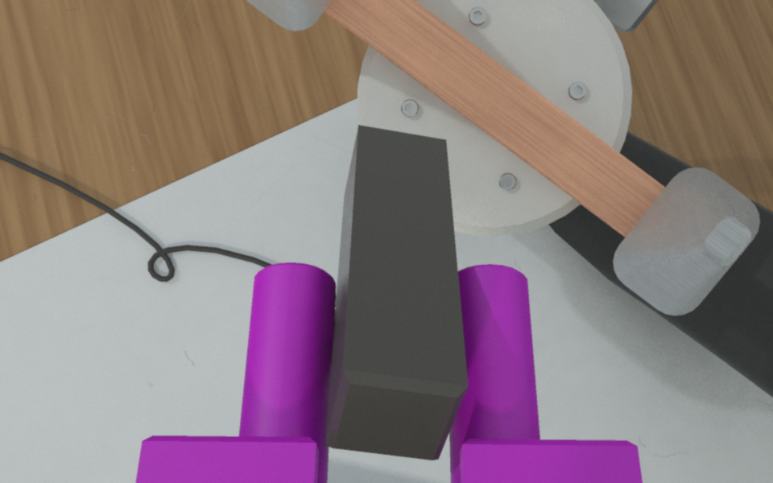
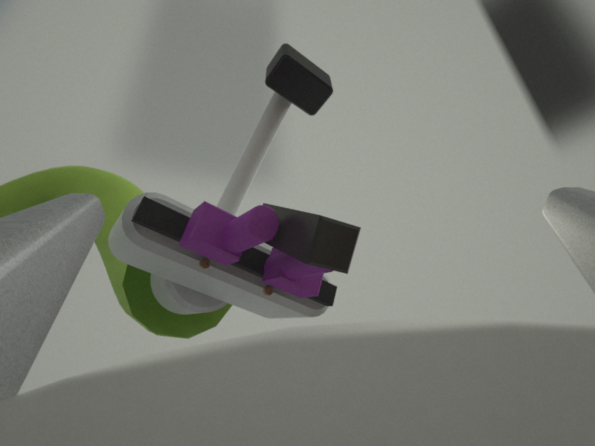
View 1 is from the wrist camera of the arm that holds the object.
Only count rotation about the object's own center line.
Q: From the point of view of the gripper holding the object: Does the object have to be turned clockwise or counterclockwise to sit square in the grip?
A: Counterclockwise
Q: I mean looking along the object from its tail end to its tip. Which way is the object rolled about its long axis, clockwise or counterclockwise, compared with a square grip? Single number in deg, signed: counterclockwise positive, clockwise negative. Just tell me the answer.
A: -11
